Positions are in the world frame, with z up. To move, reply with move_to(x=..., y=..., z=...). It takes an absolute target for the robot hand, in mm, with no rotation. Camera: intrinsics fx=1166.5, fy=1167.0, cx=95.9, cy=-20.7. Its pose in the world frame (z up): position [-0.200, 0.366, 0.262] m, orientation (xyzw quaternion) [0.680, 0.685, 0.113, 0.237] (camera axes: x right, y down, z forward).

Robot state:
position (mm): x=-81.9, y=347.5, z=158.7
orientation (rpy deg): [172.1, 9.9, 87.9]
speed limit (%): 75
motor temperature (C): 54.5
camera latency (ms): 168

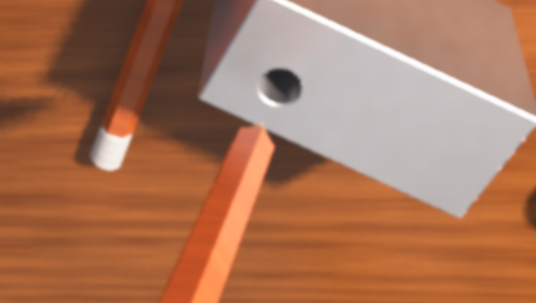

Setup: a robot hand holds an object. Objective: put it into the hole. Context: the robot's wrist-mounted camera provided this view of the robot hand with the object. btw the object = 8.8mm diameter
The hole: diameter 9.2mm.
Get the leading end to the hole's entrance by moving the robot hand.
move_to(x=-85.4, y=351.1, z=149.3)
